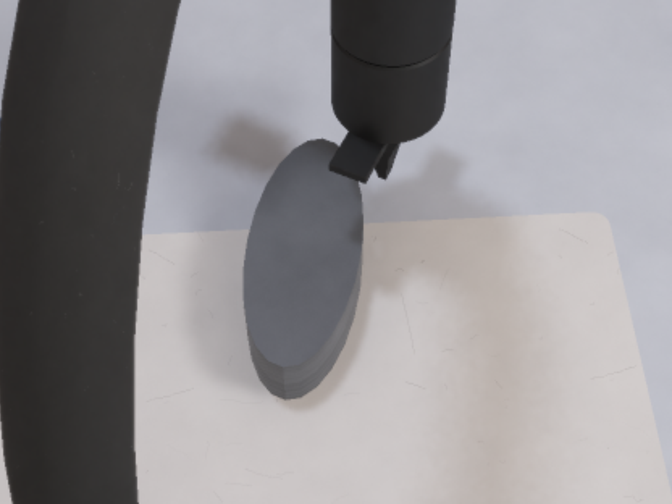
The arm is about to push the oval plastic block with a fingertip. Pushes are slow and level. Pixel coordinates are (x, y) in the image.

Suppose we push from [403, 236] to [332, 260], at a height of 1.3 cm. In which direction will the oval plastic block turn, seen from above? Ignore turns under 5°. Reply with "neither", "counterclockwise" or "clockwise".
neither
